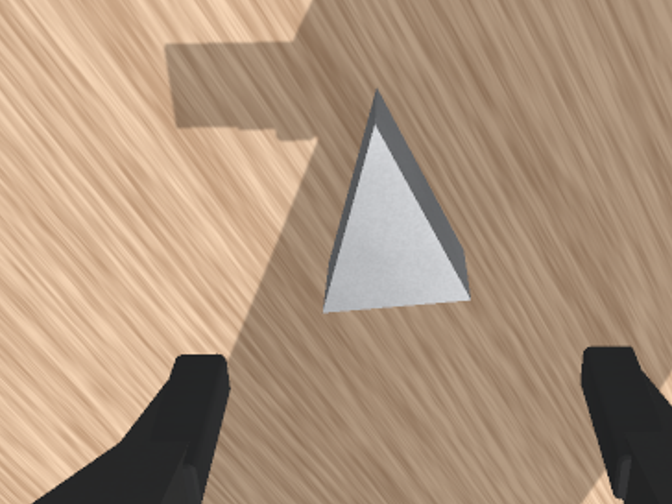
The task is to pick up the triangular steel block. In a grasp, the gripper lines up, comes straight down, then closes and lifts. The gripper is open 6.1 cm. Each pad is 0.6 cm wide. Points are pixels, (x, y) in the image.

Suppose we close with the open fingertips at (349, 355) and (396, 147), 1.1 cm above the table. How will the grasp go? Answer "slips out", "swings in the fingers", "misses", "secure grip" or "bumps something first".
bumps something first
